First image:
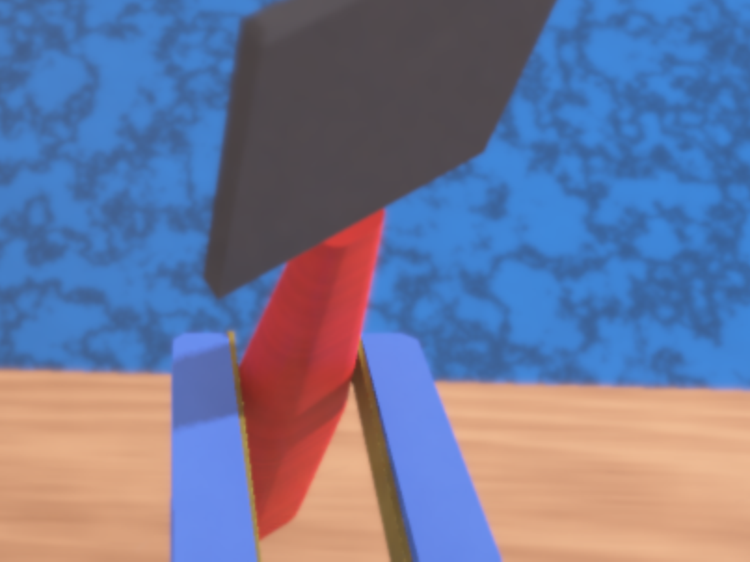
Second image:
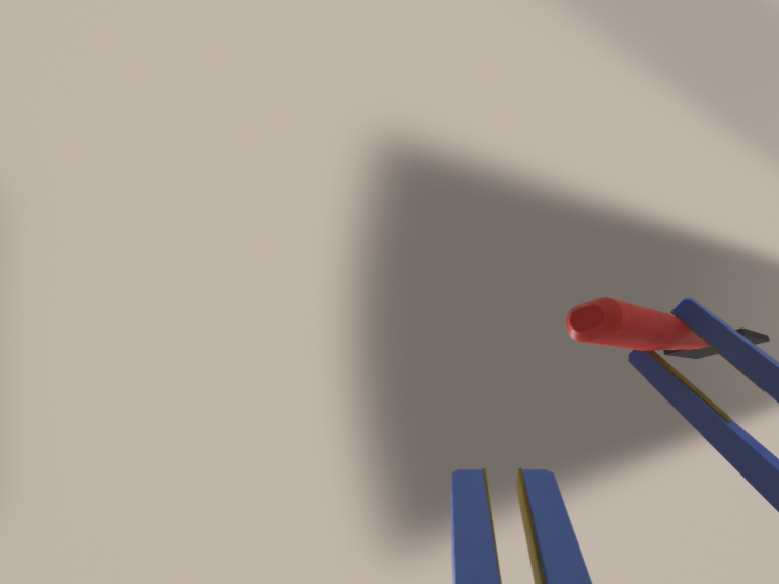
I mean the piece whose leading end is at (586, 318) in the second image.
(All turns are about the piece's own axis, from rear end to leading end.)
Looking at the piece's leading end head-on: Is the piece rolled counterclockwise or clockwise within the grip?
clockwise
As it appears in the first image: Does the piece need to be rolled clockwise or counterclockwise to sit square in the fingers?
clockwise
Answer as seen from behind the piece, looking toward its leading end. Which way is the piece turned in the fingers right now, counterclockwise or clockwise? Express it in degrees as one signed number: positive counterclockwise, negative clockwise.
30
